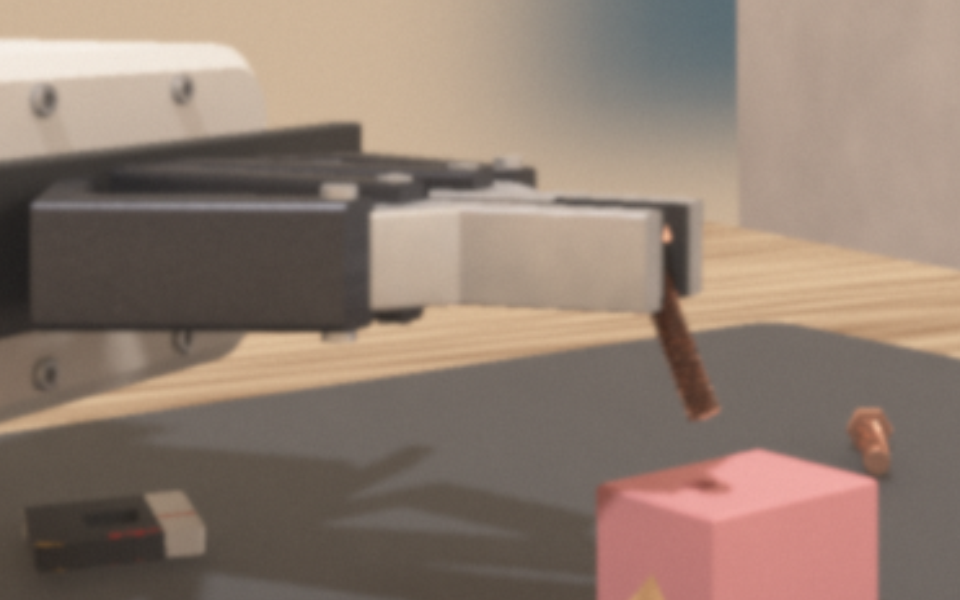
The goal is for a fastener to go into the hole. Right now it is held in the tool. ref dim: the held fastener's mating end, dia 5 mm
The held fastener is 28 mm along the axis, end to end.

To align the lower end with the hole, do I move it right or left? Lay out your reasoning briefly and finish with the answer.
Lower end at x=704, y=415, hole at x=697, y=484
Gap along the axis ≈ 12.3 mm
Pushed straight in, it lands at x=704, y=503
Its miss has a component of 6.9 px right
Scale that way ≈ 7.15 px/mm
Offset = 6.9 / 7.15 = 1.0 mm
Answer: left
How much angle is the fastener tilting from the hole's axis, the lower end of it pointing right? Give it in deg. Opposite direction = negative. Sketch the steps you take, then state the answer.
Lower end at x=704, y=415
10 mm back along its center line: x=678, y=347
If it were straight, that would be at x=703, y=343
The difference has a component of 25.2 px left
At about 7.31 px/mm, that's 25.2 / 7.31 = 3.4 mm
Its tail end leans asin(3.4 / 10) = 20° that way, so its lower end points right
Answer: 20
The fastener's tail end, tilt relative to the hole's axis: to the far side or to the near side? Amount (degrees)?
3° to the far side
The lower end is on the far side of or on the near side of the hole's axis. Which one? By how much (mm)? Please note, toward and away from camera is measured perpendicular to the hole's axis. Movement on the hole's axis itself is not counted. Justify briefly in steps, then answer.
Lower end at x=704, y=415, hole at x=697, y=484
Gap along the axis ≈ 12.3 mm
Pushed straight in, it lands at x=704, y=503
Its miss has a component of 18.4 px to the near side
Scale that way ≈ 1.82 px/mm
Offset = 18.4 / 1.82 = 10.1 mm
Answer: 10.1 mm to the near side
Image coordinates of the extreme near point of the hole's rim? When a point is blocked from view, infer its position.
x=697, y=490
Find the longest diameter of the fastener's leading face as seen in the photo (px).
35
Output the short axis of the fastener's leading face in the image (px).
6
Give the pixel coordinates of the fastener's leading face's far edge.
x=704, y=412
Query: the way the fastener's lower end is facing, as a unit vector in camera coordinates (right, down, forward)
[0.35, 0.94, 0.03]
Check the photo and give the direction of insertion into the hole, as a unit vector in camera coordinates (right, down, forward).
[0.00, 1.00, 0.07]
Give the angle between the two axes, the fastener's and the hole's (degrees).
20
